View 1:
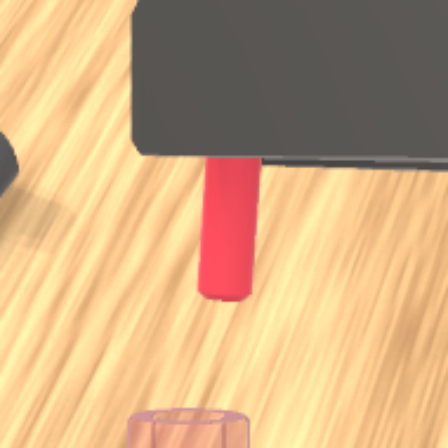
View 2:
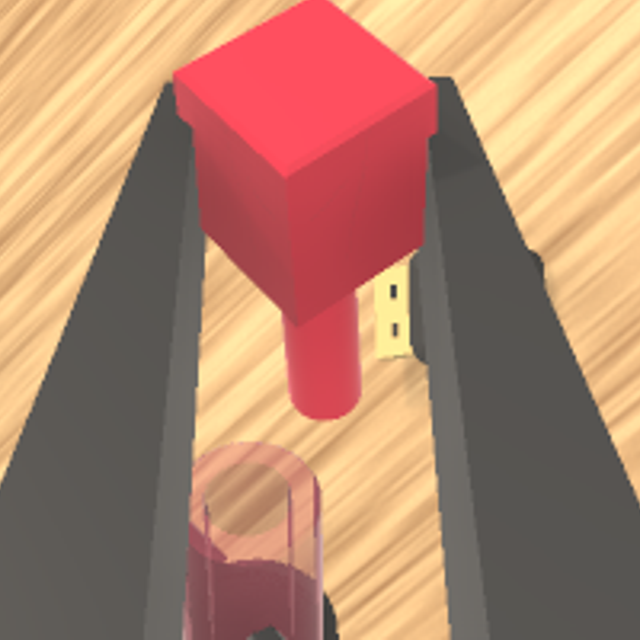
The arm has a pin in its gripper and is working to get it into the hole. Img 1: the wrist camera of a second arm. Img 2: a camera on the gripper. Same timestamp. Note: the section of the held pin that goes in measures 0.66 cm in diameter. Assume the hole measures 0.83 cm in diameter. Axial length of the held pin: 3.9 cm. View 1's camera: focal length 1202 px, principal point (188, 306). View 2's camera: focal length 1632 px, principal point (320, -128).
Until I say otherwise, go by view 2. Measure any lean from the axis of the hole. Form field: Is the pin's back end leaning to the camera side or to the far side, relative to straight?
The back end leans 6° to the camera side.
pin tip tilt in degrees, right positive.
2
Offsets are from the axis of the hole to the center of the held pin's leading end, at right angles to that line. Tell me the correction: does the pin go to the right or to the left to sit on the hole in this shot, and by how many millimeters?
To the left, 7.4 millimeters
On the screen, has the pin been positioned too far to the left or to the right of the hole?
It has been positioned too far to the right.
